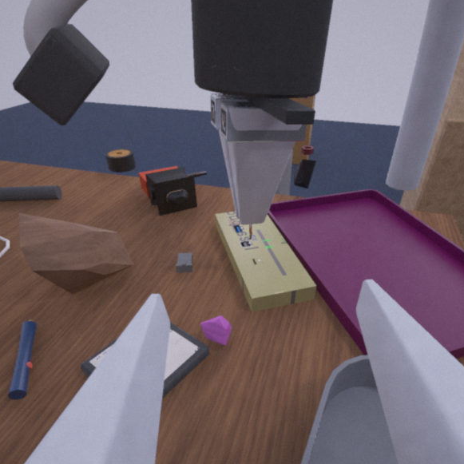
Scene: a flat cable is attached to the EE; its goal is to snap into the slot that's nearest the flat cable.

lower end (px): [251, 236]
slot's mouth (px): [254, 261]
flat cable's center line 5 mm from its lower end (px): [250, 231]
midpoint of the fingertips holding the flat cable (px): [250, 220]
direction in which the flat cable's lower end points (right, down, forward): [0.04, 0.74, 0.67]
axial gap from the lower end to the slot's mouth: 23.2 mm
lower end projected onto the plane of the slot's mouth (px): [250, 261]
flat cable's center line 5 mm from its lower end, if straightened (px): [251, 231]
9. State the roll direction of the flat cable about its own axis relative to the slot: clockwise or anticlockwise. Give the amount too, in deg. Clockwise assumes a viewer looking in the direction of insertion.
Can't tell exactly from this view: somewhere between 39 deg clockwise and 5 deg anticlockwise. A closer look or another angle would help.
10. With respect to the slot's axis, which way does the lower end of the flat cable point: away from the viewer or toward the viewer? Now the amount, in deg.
Can't tell exactly from this view: probably between 4 deg toward and 28 deg away. I'd look again from closer, or from another side.
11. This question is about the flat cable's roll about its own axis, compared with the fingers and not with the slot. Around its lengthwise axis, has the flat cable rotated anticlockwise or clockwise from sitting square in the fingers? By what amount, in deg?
Unclear from this view: probably between 52 deg clockwise and 8 deg clockwise. I'd look again from closer, or from another side.
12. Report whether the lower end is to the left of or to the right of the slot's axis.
left
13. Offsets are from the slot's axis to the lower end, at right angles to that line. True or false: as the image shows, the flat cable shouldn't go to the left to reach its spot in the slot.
True
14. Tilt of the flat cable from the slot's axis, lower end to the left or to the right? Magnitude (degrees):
right, 3 deg
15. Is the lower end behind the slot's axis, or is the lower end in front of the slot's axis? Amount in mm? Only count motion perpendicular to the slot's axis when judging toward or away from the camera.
in front, 0.7 mm
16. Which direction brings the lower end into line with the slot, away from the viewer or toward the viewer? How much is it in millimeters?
away, 0.7 mm
